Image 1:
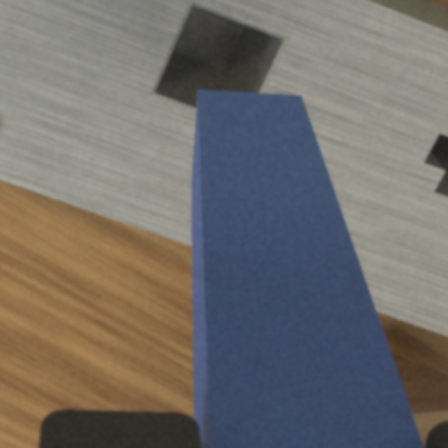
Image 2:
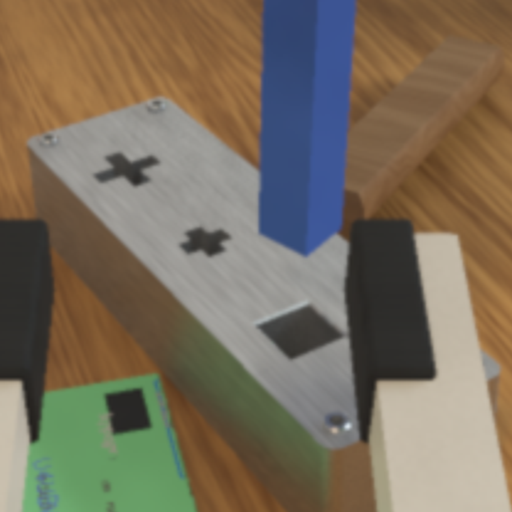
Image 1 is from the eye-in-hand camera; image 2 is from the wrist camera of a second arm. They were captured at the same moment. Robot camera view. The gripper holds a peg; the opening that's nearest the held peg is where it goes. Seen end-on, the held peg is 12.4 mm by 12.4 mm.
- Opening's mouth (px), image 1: [218, 67]
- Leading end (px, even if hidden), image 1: [245, 139]
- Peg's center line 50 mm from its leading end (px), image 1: [280, 364]
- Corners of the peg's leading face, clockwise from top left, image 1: [201, 92], [296, 97], [287, 185], [195, 180]
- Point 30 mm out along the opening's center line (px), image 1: [244, 146]
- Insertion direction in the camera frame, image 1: [0.00, -0.36, 0.93]
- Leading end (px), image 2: [299, 233]
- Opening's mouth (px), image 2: [299, 329]
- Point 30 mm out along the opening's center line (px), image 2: [298, 212]
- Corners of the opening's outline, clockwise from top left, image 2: [254, 323], [308, 301], [345, 334], [290, 358]
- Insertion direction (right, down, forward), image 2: [0.05, 0.86, 0.51]
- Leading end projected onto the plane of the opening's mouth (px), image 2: [300, 324]
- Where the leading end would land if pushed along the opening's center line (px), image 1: [224, 78]
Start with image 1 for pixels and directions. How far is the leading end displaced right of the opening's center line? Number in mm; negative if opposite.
+0.3
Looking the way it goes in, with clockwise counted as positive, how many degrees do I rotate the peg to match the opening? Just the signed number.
+19
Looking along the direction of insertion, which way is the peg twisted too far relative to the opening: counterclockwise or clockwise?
counterclockwise
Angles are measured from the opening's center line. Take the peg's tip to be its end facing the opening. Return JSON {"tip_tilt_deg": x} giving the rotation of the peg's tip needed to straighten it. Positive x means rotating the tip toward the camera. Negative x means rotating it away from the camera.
{"tip_tilt_deg": 3}
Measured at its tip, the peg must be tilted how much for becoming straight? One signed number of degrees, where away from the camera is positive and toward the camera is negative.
-3°
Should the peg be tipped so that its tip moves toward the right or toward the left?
Its tip should move toward the left.
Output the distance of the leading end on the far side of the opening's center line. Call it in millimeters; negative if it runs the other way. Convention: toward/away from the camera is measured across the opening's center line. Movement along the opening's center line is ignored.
+1.8
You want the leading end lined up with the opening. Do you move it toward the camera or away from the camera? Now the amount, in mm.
Toward, 1.8 mm
